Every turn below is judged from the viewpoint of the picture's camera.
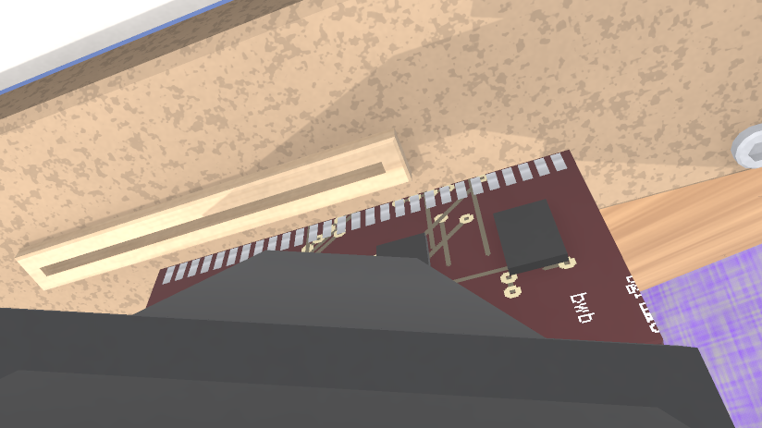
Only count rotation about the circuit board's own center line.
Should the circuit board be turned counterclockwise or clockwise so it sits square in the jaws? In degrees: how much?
Clockwise, 23.0°
